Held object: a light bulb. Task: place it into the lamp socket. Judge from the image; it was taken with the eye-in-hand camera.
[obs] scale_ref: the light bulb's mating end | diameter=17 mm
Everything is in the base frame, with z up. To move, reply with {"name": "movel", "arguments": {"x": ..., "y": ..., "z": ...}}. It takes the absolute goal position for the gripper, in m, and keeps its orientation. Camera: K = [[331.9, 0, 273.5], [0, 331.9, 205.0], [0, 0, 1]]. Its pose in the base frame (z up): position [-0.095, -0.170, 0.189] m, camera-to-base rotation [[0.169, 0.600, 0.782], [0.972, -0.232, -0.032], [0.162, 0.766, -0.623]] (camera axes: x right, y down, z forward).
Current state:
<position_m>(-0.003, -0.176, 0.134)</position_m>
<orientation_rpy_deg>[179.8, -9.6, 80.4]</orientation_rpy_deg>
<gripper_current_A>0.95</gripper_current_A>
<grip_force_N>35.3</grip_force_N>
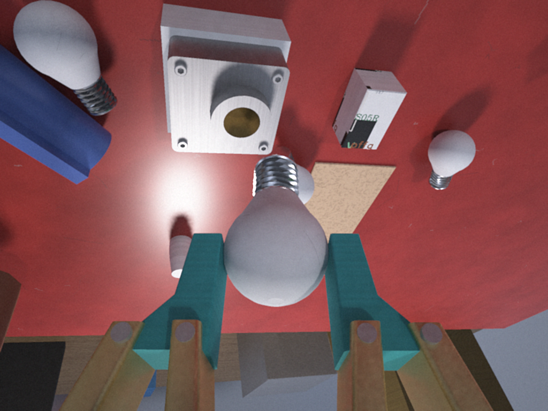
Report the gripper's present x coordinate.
-0.003
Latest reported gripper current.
0.95 A
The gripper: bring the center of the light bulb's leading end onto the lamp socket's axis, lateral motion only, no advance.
{"name": "movel", "arguments": {"x": 0.005, "y": -0.187, "z": 0.134}}
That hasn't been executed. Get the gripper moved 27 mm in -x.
{"name": "movel", "arguments": {"x": -0.030, "y": -0.176, "z": 0.134}}
